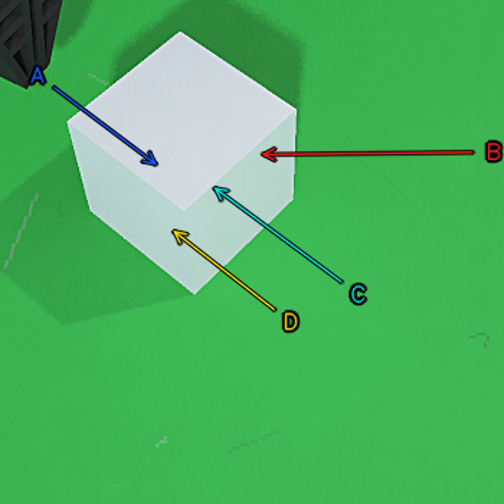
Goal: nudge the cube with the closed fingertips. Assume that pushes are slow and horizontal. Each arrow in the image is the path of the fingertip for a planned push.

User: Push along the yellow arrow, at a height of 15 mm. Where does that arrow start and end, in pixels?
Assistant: From (274, 309) to (174, 231)

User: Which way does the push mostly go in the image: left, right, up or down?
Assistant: left

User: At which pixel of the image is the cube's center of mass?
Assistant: (187, 162)

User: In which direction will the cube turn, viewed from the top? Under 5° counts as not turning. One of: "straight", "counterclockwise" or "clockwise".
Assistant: clockwise
